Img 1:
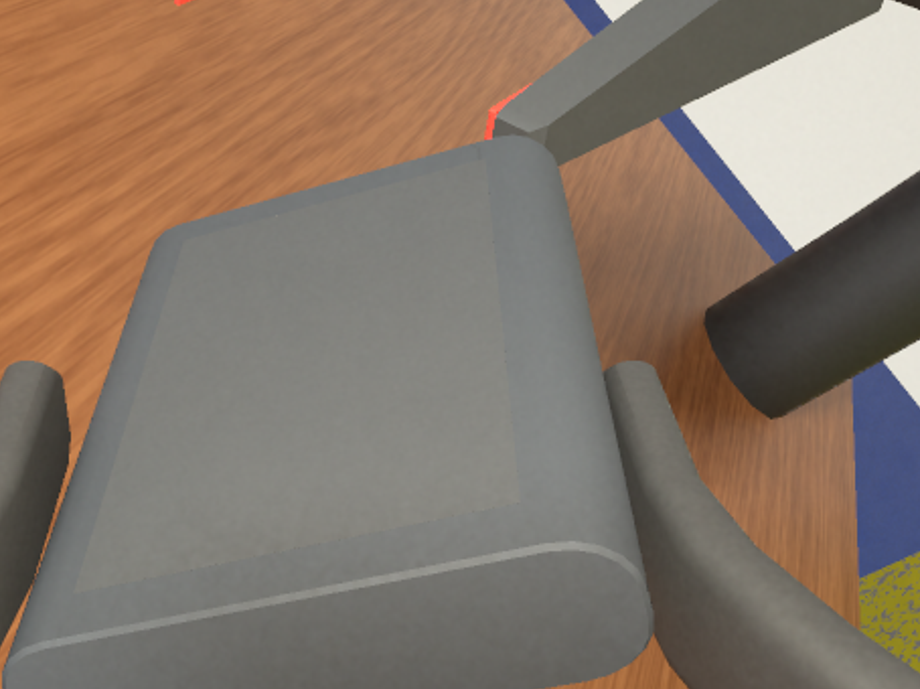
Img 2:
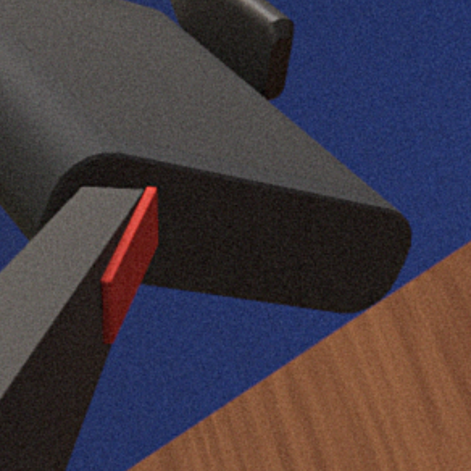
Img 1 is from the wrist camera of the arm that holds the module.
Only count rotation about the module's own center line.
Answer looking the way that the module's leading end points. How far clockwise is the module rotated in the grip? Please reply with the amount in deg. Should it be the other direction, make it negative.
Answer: -18.4
